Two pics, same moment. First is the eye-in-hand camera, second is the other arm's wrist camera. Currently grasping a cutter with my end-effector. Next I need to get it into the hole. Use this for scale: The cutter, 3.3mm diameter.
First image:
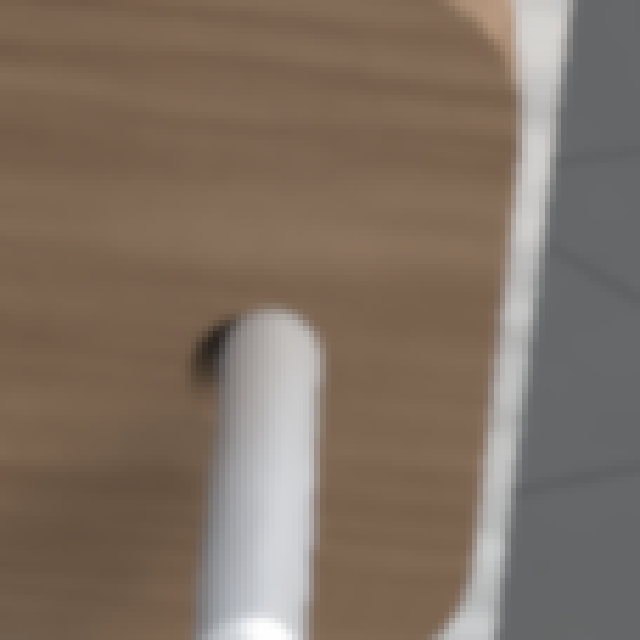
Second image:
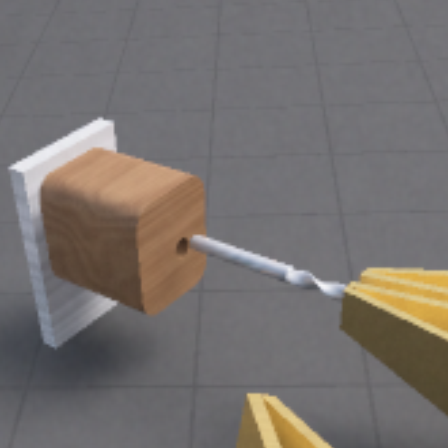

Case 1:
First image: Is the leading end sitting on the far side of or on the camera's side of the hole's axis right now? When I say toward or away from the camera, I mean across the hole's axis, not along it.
camera's side
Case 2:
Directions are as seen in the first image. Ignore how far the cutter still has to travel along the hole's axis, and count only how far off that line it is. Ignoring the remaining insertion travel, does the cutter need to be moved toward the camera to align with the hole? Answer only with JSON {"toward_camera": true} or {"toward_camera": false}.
{"toward_camera": false}
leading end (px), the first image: (272, 353)
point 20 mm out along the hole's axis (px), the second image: (258, 275)
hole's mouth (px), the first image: (252, 377)
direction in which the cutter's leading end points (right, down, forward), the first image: [-0.03, -0.57, 0.82]
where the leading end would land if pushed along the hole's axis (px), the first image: (274, 323)
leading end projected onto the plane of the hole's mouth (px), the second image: (183, 238)
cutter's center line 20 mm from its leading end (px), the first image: (252, 606)
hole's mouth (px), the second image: (182, 248)
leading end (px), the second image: (193, 241)
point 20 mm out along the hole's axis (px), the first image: (230, 627)
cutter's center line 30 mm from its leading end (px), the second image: (313, 283)
